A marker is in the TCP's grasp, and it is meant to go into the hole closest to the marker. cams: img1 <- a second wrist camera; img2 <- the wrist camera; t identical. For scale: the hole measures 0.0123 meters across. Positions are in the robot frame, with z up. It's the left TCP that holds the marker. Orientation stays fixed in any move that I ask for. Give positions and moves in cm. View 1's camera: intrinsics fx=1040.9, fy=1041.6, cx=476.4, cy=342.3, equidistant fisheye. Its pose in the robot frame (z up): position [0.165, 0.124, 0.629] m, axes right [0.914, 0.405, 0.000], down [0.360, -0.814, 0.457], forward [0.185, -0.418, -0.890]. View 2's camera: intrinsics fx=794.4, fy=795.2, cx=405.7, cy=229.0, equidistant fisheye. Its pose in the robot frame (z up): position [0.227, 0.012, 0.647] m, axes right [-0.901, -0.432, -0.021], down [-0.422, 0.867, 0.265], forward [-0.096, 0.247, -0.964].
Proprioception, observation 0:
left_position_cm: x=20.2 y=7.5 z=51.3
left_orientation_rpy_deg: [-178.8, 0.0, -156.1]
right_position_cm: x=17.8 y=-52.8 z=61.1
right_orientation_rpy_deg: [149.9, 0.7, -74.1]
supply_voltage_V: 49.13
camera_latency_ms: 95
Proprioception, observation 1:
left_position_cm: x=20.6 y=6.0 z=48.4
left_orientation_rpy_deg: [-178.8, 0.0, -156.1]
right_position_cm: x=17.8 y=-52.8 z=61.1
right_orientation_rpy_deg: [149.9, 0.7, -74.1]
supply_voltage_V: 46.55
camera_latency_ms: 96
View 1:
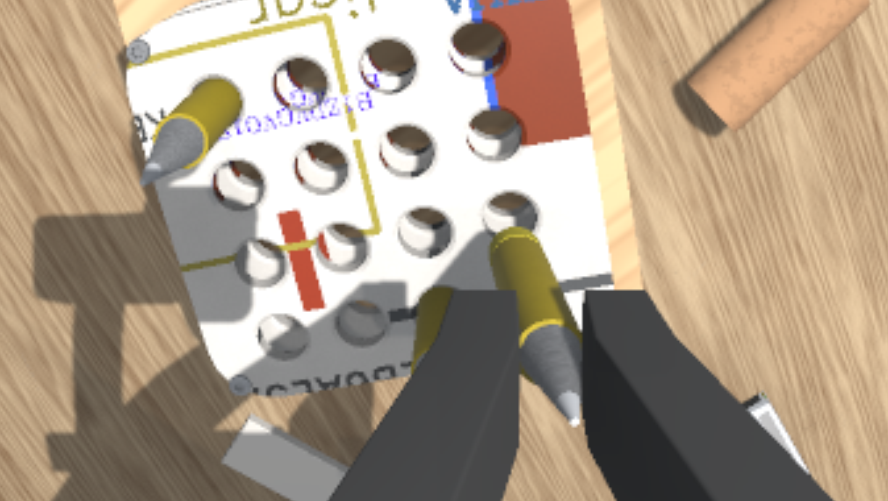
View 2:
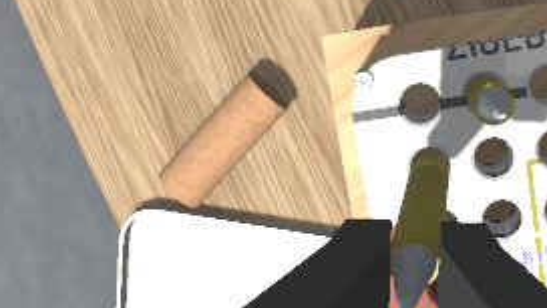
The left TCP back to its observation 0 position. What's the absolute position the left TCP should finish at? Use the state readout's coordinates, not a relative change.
x=20.2 y=7.5 z=51.3
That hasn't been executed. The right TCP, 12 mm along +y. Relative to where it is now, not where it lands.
x=0.0 y=1.2 z=0.0
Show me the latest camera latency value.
96 ms
